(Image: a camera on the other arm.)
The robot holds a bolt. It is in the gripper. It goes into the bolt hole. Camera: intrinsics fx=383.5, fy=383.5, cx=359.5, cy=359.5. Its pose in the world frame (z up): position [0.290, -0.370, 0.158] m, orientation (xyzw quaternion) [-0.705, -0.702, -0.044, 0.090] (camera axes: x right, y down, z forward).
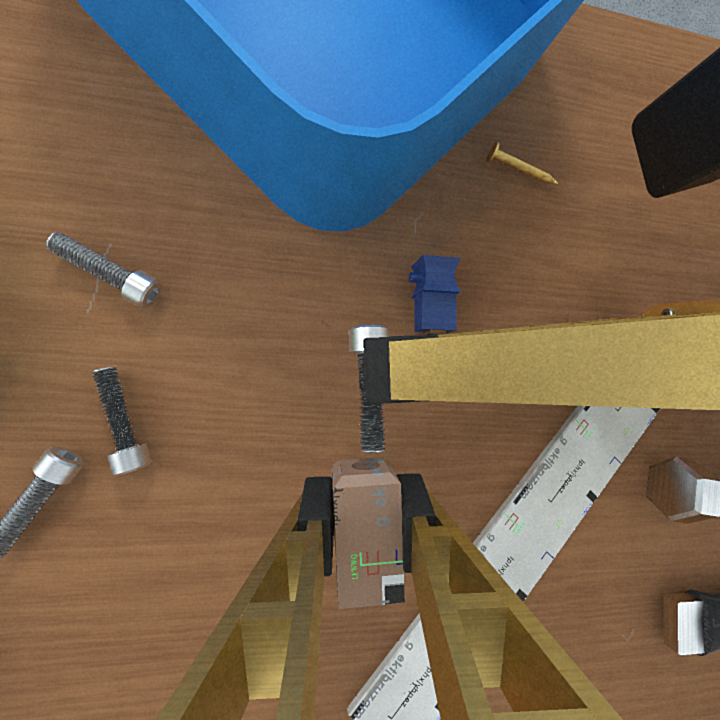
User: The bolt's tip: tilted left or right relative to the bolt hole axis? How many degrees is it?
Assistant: 0°

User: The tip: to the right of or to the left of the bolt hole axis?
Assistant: right

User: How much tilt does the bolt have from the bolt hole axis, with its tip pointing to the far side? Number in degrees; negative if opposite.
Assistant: -6

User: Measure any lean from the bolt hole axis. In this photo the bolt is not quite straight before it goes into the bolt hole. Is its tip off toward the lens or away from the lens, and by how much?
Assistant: Toward the lens, 6°

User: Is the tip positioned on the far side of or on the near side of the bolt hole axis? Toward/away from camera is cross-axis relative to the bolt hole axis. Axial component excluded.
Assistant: far side

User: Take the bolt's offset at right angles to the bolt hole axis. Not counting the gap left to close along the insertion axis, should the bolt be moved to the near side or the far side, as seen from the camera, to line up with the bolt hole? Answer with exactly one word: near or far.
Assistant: near

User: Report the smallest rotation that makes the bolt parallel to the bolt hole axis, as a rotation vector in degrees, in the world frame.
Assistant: [0, 6, 1]

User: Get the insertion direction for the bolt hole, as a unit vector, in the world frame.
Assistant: [0.99, 0.05, -0.10]

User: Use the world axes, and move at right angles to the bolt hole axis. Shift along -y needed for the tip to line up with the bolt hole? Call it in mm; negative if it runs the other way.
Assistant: 3

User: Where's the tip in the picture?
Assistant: (372, 450)

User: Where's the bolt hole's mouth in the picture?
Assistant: (365, 465)

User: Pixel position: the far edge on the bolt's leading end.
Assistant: (372, 448)

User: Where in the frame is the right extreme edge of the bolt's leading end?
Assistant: (385, 450)

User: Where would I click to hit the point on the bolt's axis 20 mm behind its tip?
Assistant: (370, 384)

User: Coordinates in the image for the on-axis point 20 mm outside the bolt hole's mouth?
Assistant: (363, 397)

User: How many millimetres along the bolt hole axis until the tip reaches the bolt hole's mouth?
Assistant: 3 mm

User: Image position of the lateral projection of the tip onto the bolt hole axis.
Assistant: (365, 454)
